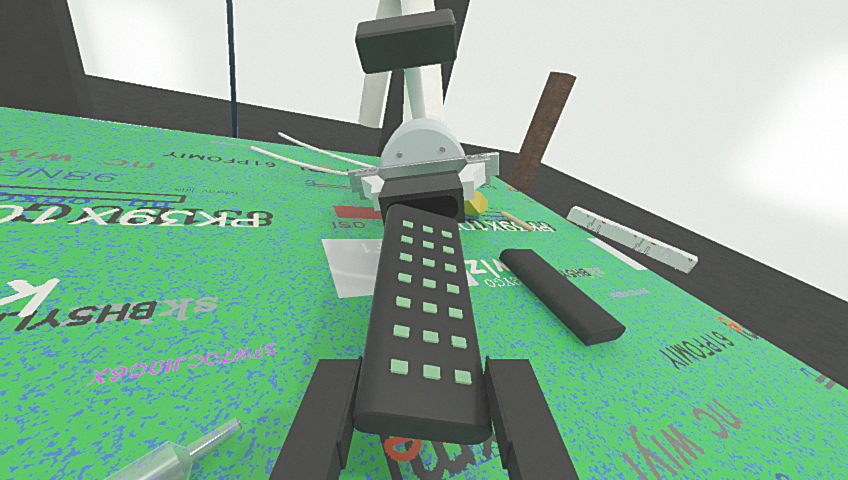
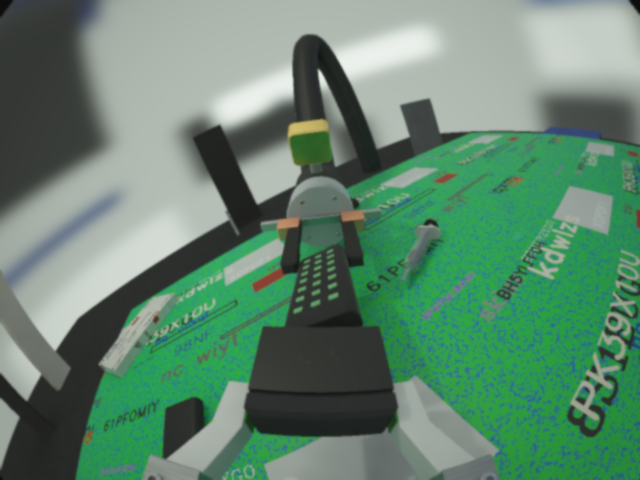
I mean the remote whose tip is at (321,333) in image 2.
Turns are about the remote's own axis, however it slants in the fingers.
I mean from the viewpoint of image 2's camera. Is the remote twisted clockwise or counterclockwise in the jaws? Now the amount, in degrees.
18.1° counterclockwise
